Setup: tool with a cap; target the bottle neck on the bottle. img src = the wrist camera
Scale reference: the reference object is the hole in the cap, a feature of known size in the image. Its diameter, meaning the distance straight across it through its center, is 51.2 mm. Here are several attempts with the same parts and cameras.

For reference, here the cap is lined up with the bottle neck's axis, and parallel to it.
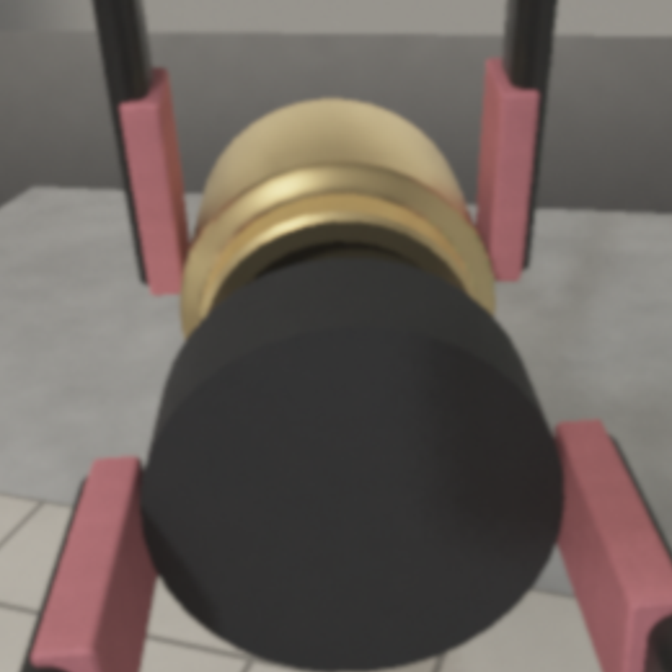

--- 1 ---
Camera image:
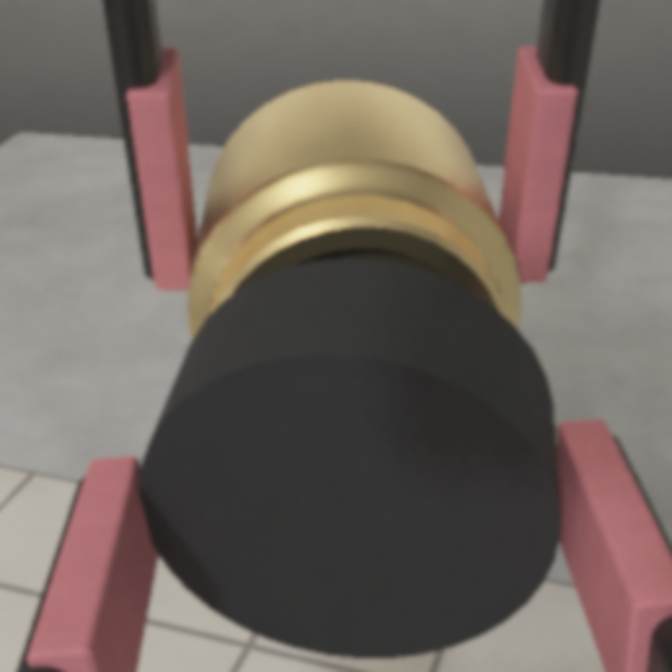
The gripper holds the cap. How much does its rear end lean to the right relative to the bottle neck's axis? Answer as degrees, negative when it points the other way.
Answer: -10

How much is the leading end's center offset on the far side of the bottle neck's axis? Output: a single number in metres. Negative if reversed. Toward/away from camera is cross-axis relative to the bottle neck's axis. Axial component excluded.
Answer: 0.000

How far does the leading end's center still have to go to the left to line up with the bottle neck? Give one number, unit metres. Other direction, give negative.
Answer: 0.000

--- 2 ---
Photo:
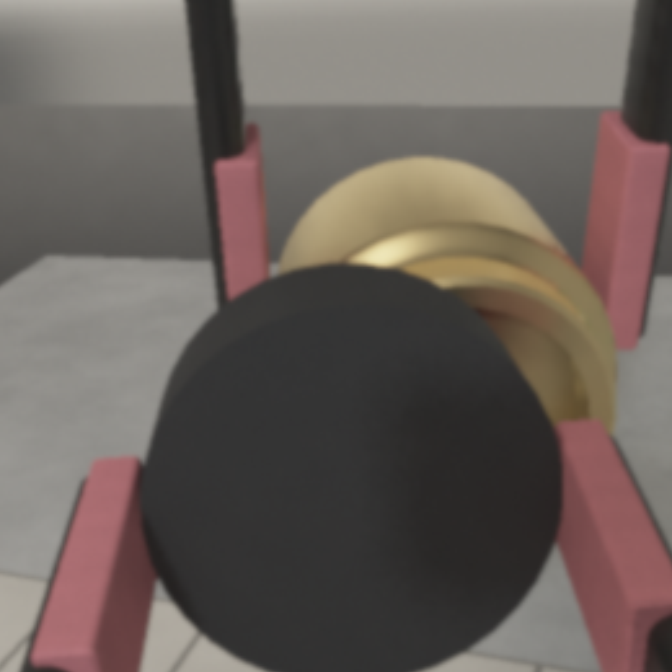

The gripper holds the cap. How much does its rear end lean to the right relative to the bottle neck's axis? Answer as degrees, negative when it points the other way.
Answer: +2

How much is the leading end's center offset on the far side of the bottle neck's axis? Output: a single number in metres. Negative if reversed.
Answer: -0.004

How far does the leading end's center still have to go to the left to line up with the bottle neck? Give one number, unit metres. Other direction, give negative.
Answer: -0.017

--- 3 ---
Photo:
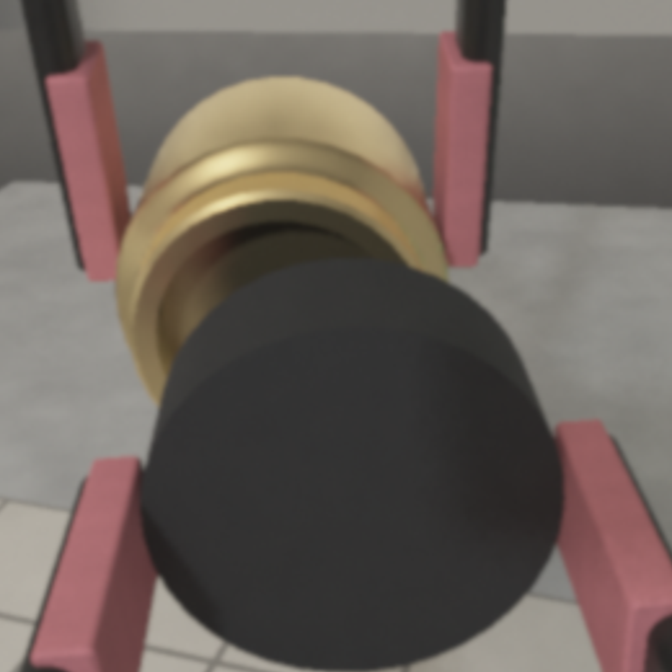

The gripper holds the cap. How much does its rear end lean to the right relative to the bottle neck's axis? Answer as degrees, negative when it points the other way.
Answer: 0

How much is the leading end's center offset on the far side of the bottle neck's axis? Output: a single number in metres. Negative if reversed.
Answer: +0.006

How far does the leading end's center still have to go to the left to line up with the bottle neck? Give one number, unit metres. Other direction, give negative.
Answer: +0.010

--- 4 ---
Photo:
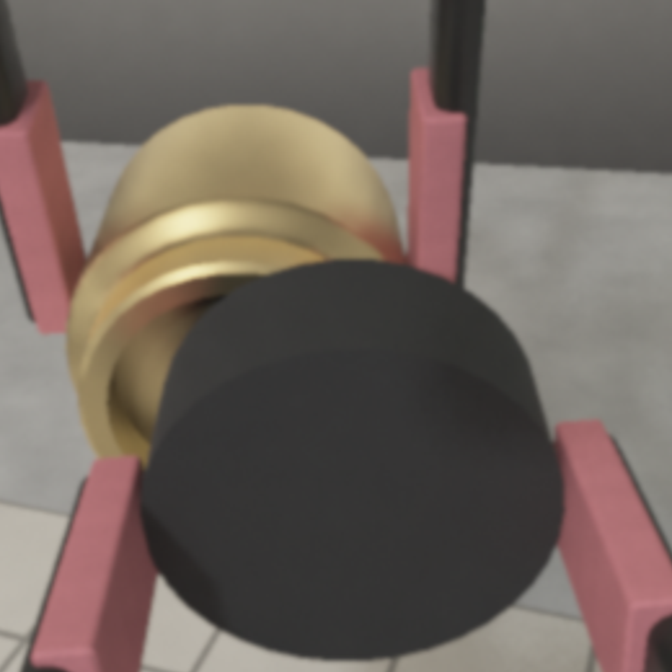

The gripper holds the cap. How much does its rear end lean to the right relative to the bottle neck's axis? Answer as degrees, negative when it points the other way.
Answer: -1

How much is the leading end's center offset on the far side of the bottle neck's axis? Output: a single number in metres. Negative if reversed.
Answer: -0.002

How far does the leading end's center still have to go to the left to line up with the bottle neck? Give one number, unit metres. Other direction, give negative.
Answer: +0.016

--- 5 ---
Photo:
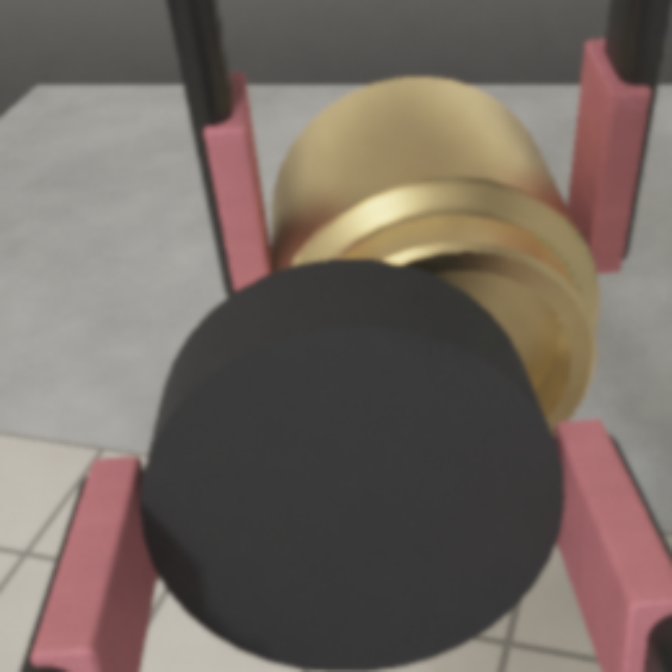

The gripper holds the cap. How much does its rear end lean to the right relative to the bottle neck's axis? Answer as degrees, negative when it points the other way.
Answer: 0

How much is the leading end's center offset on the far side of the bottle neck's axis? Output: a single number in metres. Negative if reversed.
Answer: -0.006

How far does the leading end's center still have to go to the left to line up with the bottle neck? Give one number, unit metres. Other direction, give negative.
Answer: -0.017

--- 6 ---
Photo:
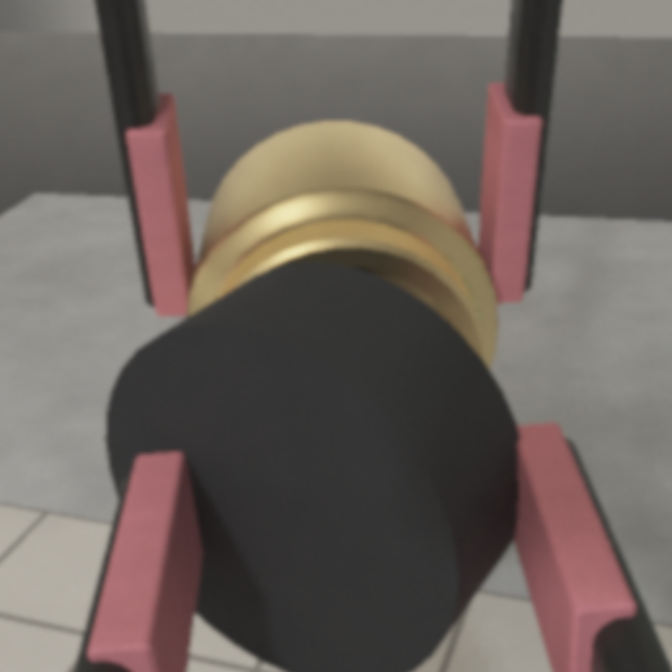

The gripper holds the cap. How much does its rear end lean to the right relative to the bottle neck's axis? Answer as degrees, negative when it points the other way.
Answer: -33

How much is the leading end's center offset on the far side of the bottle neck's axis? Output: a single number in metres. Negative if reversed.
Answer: -0.004

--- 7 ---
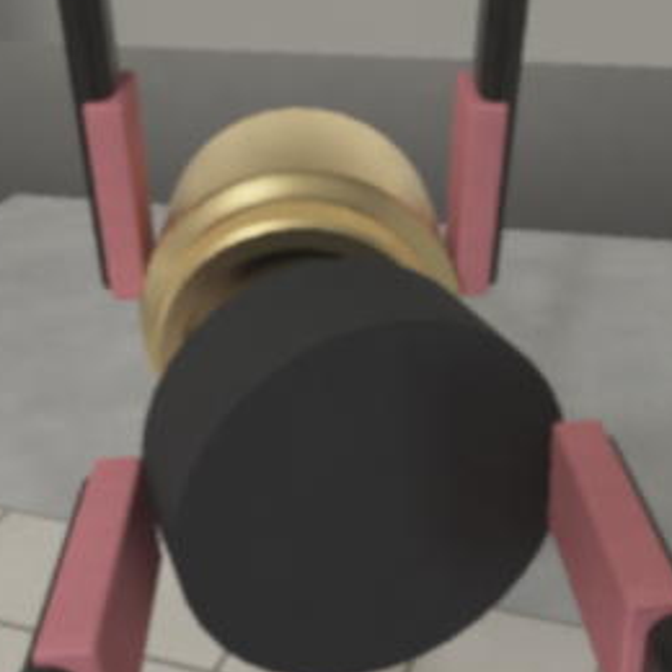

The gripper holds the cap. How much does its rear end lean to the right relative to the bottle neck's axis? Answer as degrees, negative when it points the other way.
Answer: +18

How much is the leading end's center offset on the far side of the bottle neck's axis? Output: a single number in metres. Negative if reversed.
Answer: 0.000

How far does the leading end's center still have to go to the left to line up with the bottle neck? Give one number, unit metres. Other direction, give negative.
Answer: +0.004
